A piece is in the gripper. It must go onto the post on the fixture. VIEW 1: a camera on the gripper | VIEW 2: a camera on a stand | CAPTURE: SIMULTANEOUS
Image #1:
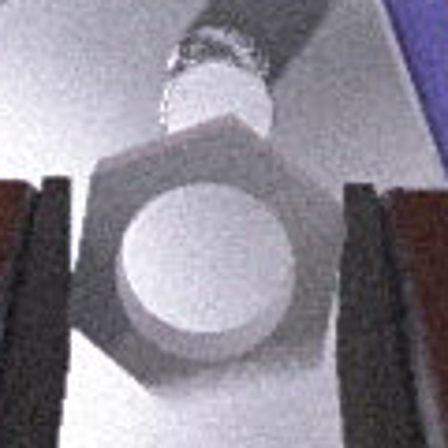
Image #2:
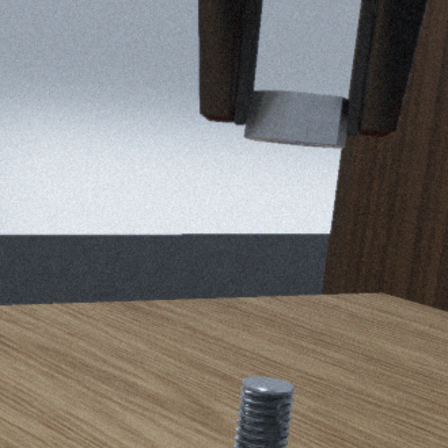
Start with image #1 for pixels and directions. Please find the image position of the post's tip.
(218, 115)
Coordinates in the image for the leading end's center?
(206, 249)
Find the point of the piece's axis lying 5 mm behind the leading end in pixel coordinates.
(206, 262)
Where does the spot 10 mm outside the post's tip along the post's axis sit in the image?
(218, 138)
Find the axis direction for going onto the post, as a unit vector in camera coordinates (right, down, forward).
[0.01, -0.19, 0.98]
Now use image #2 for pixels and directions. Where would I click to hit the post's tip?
(268, 383)
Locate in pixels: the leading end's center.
(294, 143)
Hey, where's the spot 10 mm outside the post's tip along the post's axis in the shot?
(275, 330)
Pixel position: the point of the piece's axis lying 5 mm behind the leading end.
(297, 115)
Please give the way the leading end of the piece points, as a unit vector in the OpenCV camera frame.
[-0.10, 0.99, 0.10]
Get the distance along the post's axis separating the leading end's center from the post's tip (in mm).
44.1
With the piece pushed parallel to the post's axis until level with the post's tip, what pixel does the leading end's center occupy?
(263, 383)
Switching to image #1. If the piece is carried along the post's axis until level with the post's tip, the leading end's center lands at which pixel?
(208, 121)
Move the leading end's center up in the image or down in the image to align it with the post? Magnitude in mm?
0.6 mm up
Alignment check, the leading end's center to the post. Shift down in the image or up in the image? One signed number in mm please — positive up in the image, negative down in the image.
0.6
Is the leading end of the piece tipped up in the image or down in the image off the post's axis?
Down
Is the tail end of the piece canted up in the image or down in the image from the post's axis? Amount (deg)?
5° up
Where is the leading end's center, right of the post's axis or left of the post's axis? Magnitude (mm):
0.8 mm left
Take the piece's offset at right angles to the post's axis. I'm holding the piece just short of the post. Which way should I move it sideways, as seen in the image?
Right.
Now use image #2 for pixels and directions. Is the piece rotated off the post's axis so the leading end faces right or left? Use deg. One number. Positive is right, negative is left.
0
